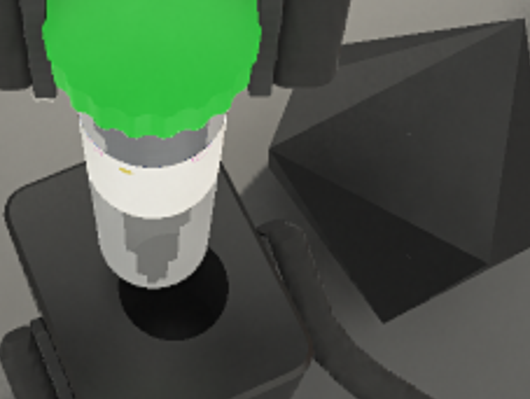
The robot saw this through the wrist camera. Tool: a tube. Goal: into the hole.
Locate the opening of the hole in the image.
(173, 286)
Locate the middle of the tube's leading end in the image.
(153, 236)
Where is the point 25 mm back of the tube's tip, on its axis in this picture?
(153, 181)
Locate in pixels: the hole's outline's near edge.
(172, 340)
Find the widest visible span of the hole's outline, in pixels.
110
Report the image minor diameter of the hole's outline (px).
107
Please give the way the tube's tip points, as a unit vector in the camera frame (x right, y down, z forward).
[0.03, 0.42, 0.91]
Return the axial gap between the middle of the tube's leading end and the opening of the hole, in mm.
11
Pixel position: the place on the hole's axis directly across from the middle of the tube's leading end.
(174, 265)
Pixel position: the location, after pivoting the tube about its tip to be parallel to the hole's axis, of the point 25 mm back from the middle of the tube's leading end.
(153, 175)
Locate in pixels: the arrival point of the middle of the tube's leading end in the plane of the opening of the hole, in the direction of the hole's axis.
(153, 257)
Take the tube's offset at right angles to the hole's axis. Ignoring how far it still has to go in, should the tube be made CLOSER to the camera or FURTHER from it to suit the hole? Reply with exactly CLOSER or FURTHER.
CLOSER
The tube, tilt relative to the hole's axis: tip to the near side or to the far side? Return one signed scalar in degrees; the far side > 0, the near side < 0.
2.0
